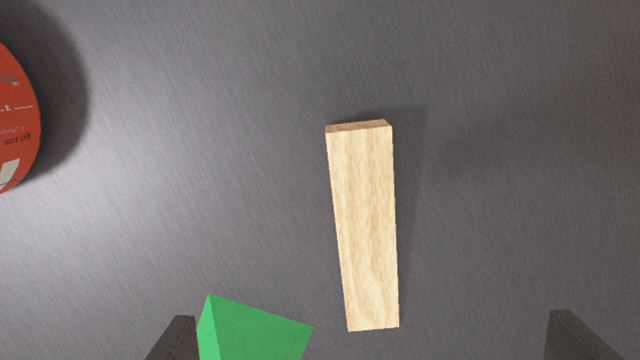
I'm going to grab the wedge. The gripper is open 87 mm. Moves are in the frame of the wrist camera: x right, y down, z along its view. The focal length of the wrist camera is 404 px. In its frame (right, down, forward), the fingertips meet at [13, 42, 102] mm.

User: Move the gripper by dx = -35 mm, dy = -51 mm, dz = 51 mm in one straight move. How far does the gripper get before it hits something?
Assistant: All the way

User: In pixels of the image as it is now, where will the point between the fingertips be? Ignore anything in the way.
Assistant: [262, 156]
